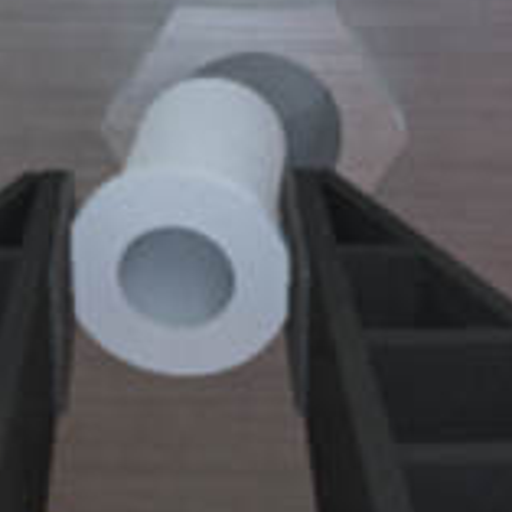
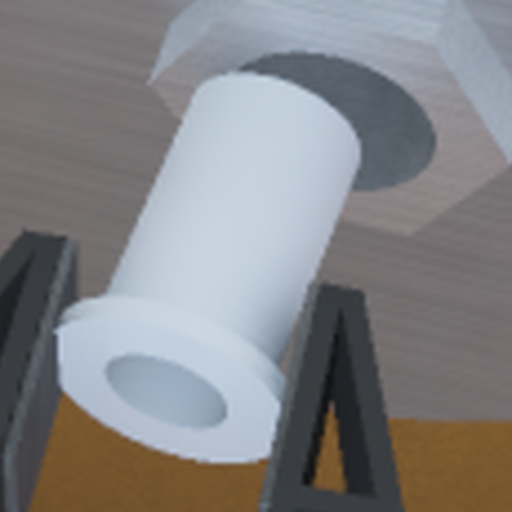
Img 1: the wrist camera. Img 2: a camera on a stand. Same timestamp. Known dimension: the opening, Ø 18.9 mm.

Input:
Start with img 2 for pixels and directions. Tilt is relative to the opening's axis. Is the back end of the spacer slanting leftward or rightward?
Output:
It slants leftward.
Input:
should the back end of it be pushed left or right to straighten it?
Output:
right
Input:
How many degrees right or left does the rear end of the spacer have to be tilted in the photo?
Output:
4.0° right.
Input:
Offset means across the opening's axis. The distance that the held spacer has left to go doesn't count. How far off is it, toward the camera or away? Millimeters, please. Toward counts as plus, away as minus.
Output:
-1.0 mm
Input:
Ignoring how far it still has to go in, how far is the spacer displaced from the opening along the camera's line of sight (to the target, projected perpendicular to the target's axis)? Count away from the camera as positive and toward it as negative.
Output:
+1.0 mm
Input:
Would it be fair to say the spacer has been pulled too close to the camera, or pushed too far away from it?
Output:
pushed
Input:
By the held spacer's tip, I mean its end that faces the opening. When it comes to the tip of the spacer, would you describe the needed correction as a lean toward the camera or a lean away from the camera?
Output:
Away
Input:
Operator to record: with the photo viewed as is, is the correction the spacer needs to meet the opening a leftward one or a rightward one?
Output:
Rightward
